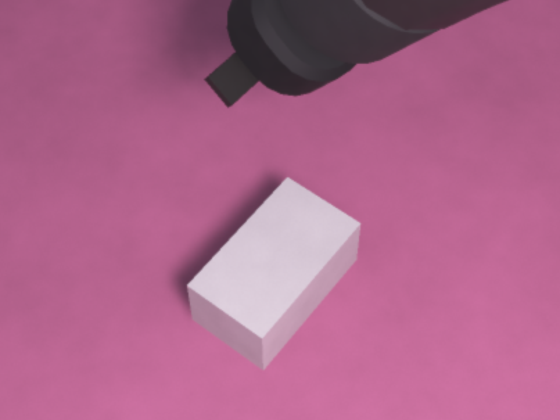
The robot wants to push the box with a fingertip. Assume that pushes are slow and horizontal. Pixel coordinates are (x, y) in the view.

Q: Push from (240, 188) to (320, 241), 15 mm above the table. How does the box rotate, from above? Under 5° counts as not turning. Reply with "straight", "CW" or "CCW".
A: CW
